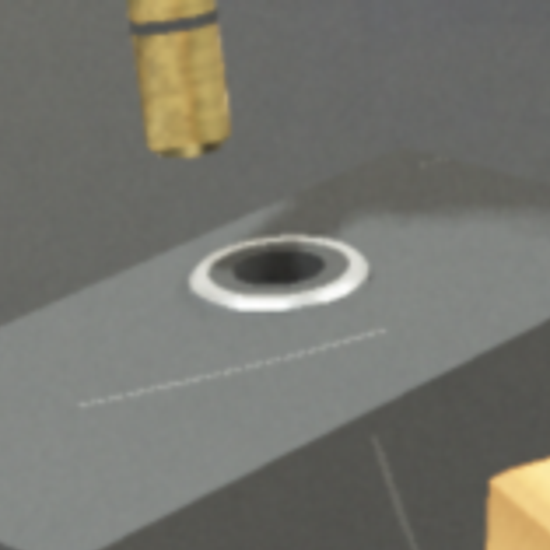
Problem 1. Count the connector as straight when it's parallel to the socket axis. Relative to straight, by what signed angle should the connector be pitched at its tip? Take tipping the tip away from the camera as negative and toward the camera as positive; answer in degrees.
-11°

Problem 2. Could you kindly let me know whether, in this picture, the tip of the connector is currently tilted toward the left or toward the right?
The tip is tilted toward the right.

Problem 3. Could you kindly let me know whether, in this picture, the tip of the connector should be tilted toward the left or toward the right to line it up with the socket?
The tip should be tilted toward the left.

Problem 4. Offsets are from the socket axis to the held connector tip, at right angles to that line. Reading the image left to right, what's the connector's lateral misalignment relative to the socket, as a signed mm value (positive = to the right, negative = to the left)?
-6 mm

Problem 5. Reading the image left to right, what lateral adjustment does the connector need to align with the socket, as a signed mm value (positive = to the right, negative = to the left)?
+6 mm

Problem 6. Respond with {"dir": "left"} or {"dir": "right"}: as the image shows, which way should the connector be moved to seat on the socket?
{"dir": "right"}
